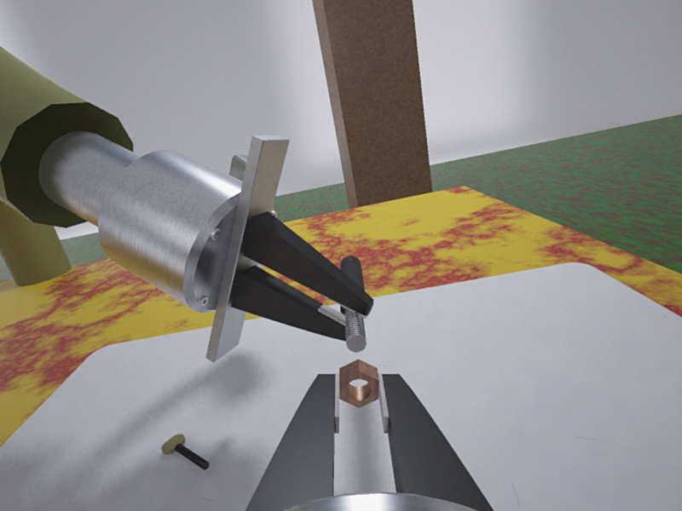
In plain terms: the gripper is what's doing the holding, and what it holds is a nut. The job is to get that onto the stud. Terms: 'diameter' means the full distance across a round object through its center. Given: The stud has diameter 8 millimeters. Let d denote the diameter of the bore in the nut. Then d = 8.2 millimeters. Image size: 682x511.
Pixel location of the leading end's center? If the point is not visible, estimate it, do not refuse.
(358, 376)
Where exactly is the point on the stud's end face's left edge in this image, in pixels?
(346, 344)
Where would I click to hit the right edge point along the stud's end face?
(366, 343)
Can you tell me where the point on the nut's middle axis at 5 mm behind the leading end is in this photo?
(358, 386)
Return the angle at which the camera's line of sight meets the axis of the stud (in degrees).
30
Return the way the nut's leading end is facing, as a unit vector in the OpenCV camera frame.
[0.02, -0.35, 0.94]
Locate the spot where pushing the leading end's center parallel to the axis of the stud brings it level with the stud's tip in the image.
(356, 348)
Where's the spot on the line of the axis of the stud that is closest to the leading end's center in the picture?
(358, 371)
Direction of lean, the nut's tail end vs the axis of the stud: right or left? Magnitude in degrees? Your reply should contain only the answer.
0°
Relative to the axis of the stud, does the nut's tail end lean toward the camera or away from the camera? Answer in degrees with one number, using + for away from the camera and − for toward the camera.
3
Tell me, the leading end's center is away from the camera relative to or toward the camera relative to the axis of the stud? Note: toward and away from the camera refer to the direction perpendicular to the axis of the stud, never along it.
away
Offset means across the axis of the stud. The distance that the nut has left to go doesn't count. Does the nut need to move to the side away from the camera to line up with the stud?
No
